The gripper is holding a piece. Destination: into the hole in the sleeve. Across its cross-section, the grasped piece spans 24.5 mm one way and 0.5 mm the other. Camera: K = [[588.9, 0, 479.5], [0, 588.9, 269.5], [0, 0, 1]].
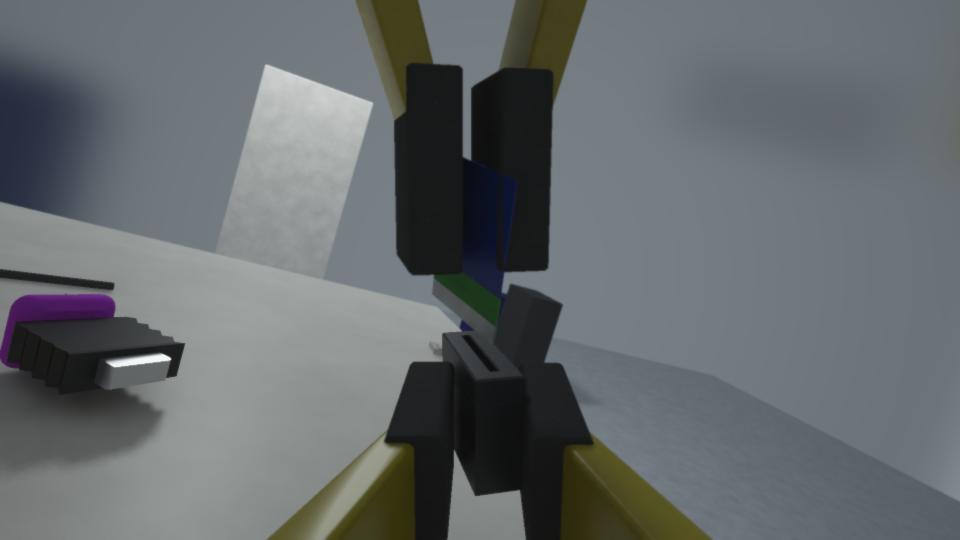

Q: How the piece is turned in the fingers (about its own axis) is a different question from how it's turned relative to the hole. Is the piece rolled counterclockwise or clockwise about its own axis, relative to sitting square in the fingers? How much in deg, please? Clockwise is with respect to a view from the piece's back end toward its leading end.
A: counterclockwise, 20°
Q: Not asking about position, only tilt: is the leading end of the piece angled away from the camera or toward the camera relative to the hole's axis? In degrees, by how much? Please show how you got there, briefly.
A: If it were straight, the piece would be seen about 76° from end-on
It's seen about 64° from end-on
Its back end leans 76 - 64 = 12° toward the camera, so its leading end points away from the camera
=> away, 12°
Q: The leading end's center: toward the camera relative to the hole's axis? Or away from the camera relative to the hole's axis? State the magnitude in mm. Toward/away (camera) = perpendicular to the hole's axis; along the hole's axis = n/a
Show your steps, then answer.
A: Leading end at (460, 317), hole at (479, 351)
Gap along the axis ≈ 8.6 mm
Pushed straight in, it lands at (460, 356)
Its miss has a component of 5.0 px toward the camera
Scale that way ≈ 1.44 px/mm
Offset = 5.0 / 1.44 = 3.5 mm
=> toward, 3.5 mm
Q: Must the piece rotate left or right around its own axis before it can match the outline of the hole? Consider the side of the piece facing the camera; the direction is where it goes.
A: left
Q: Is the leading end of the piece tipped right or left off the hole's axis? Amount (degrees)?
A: left, 6°
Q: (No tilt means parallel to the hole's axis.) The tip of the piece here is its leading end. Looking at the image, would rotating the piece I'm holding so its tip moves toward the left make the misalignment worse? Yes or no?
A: Yes
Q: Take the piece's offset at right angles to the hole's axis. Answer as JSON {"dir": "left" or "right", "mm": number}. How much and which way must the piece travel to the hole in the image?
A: {"dir": "right", "mm": 3.9}
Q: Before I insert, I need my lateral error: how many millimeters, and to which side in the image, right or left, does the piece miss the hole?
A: 3.9 mm, left
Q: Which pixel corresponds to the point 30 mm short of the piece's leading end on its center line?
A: (477, 178)
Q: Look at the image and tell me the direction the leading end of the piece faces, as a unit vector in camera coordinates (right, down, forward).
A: [-0.12, 0.92, 0.37]
